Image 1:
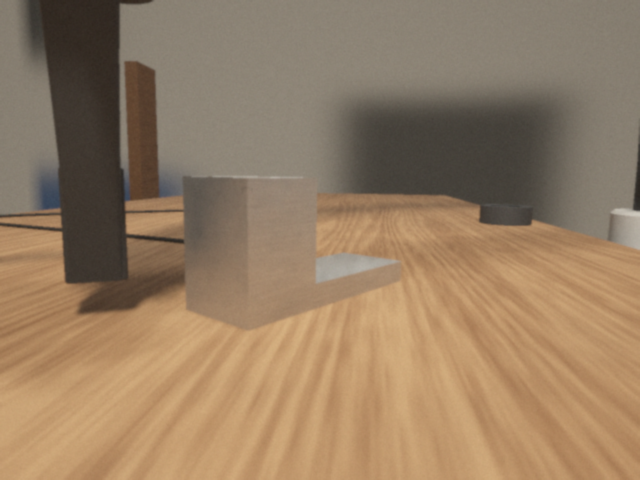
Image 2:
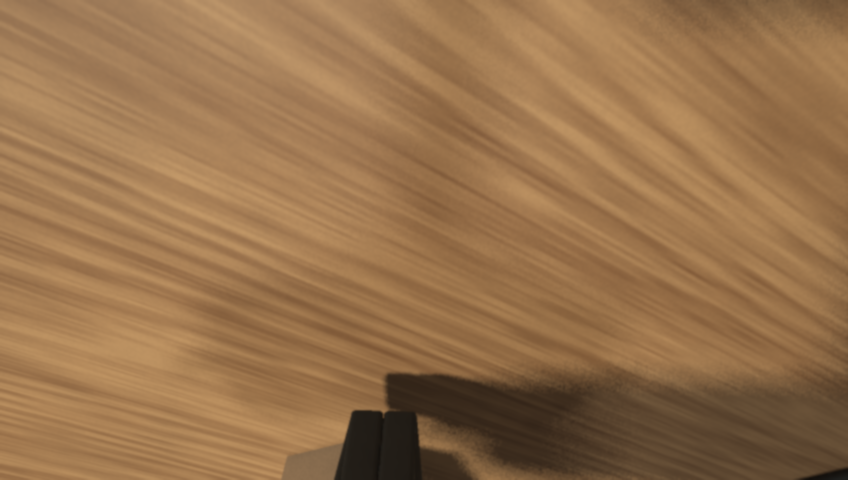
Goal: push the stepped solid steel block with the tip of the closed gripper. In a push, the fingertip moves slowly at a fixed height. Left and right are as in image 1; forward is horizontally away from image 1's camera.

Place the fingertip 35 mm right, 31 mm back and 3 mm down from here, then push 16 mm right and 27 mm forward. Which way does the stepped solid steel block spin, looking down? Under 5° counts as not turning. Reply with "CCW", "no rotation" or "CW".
no rotation
